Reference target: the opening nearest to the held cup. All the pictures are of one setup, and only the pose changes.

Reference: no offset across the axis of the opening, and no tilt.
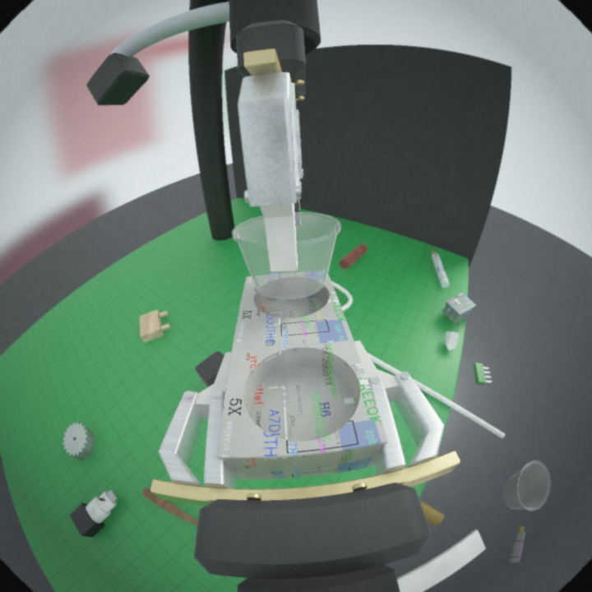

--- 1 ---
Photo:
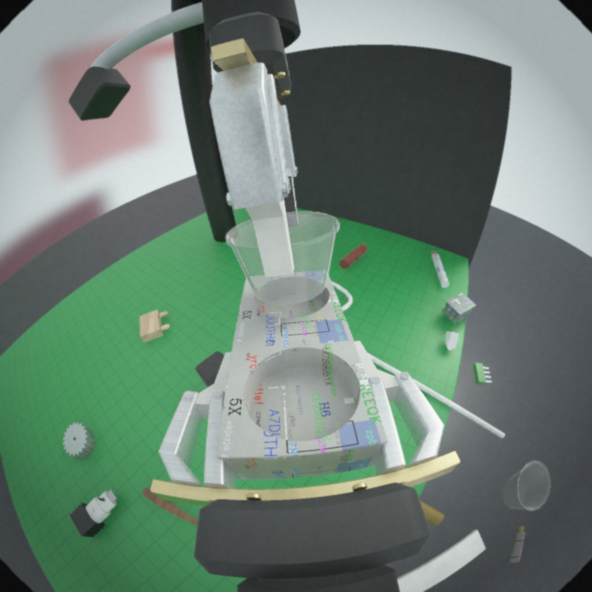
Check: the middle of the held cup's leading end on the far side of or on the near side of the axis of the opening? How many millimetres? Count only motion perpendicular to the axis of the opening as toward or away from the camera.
7.1 mm to the near side

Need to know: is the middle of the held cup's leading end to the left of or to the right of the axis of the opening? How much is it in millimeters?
0.6 mm left

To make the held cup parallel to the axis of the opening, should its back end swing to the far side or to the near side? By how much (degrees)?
0°

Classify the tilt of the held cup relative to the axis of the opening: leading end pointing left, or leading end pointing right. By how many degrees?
3° right

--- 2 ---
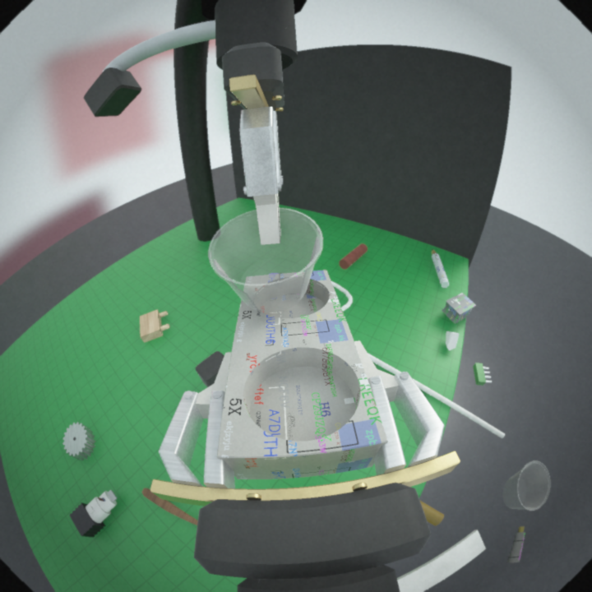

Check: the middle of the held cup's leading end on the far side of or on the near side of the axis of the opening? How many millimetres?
1.2 mm to the far side

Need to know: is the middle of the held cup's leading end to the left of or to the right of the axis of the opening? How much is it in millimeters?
11.3 mm left

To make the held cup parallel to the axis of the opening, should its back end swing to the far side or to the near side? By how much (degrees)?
22° to the far side

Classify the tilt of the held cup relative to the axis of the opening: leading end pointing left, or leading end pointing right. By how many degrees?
2° right

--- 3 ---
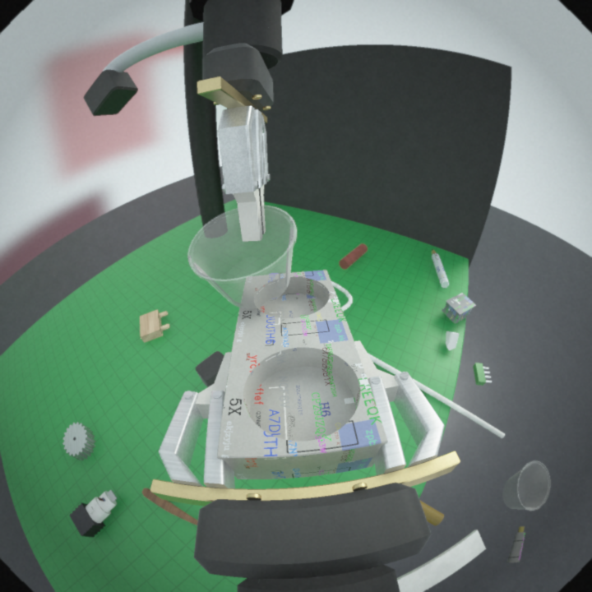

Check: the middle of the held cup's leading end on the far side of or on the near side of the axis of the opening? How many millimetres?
4.7 mm to the far side

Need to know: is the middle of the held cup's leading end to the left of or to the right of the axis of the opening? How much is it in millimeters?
22.0 mm left

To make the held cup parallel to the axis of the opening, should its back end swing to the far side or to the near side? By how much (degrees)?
21° to the far side

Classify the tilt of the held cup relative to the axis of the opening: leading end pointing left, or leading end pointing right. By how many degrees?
7° right

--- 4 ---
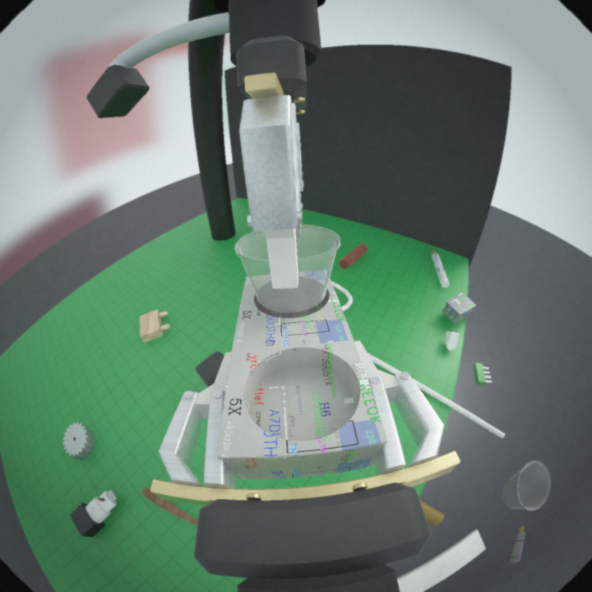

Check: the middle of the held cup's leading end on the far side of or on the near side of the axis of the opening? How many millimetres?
0.0 mm

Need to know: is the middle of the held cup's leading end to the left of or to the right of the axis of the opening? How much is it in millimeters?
0.1 mm left

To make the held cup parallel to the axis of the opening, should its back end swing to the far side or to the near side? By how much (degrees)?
0°

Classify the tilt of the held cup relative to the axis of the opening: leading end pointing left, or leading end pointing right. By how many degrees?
0°
